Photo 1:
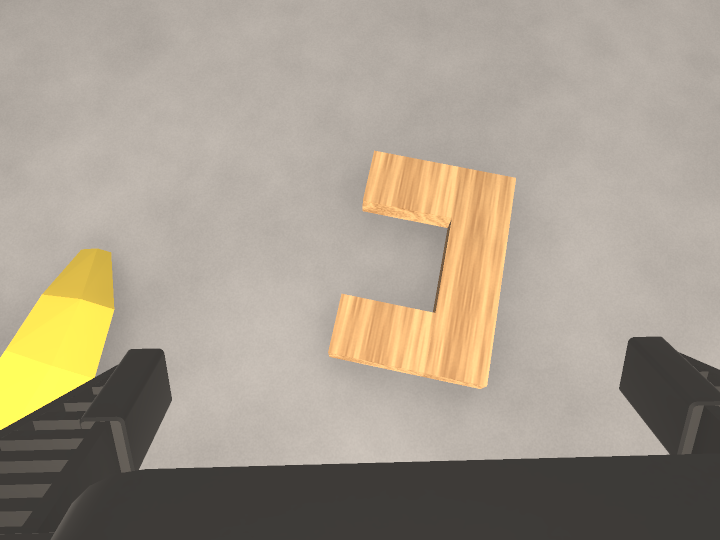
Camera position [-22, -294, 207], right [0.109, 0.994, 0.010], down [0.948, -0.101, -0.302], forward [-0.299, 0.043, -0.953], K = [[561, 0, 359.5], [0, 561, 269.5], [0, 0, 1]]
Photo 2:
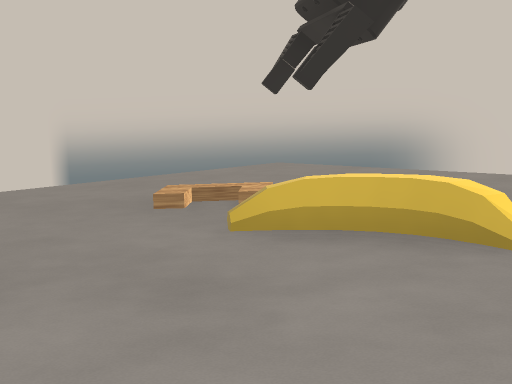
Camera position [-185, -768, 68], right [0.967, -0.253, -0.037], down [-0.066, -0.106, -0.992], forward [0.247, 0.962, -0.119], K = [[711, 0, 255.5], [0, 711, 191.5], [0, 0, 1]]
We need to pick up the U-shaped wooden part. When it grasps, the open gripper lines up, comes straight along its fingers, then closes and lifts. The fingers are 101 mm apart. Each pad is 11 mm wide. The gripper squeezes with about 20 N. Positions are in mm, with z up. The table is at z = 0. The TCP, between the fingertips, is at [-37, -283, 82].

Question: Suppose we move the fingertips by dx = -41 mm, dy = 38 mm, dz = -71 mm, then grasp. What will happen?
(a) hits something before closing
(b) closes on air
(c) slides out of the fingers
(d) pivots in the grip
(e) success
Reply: e

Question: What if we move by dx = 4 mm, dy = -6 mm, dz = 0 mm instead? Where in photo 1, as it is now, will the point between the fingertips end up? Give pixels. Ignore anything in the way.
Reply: [373, 390]

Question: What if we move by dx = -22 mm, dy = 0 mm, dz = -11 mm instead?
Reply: [382, 288]
